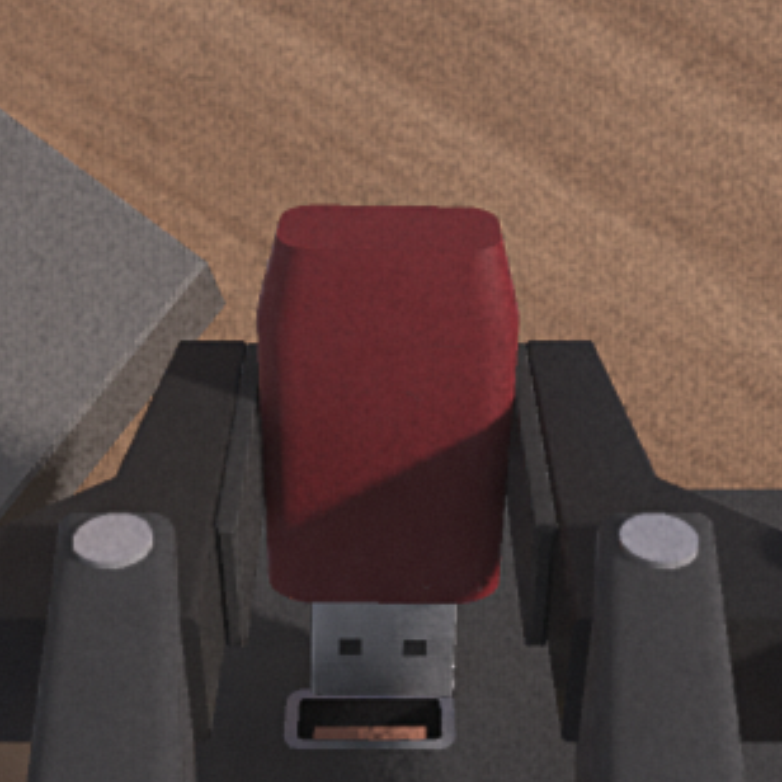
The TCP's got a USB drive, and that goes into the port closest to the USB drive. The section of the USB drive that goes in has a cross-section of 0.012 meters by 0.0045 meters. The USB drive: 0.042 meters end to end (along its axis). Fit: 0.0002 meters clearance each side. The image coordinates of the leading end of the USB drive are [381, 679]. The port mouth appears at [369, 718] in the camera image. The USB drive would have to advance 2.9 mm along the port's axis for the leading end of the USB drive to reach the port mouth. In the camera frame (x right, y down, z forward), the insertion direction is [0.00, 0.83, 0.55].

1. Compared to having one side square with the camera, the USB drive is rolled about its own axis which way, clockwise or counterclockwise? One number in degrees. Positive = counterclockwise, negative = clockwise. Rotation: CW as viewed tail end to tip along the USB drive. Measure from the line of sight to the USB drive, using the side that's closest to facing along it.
+1

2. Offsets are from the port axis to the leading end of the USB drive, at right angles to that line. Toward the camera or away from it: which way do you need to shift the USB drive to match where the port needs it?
Toward

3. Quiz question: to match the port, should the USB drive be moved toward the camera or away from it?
Toward it

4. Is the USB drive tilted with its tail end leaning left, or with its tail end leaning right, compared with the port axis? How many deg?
right, 1°
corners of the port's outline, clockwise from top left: [299, 698], [440, 698], [442, 739], [296, 739]
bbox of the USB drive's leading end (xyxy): [311, 660, 452, 698]
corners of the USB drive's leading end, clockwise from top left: [313, 660], [450, 662], [452, 698], [311, 697]
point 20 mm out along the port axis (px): [368, 534]
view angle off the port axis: 45°
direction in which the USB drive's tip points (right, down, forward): [-0.01, 0.84, 0.55]
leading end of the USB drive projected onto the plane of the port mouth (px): [381, 703]
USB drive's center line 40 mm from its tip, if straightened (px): [380, 257]
